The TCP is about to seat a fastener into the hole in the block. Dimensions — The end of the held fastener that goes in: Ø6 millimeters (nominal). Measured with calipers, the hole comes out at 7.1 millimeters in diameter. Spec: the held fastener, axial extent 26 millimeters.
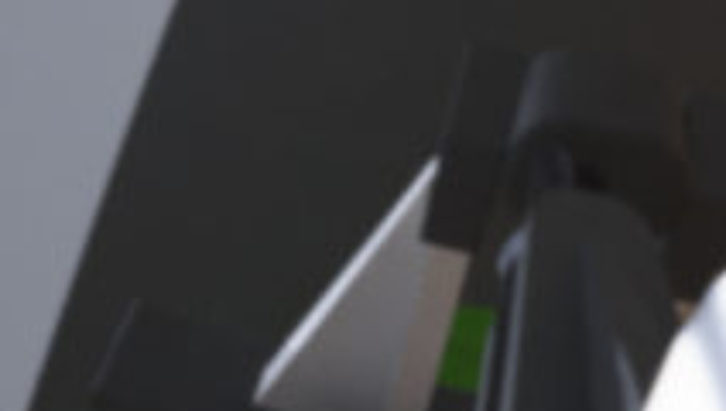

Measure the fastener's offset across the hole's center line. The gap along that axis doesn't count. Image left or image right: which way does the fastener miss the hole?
Image left
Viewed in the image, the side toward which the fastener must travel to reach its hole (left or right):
Right
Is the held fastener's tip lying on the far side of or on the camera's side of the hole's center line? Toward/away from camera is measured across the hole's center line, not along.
Camera's side
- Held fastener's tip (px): (553, 168)
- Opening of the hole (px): (579, 191)
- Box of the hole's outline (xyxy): [550, 165, 609, 216]
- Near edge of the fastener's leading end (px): (555, 147)
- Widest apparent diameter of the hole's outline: 59 px
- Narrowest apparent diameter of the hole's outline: 51 px
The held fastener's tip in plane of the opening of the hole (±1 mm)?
Yes
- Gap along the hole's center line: 0 mm
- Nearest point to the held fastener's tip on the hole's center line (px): (579, 192)
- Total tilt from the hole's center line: 4°
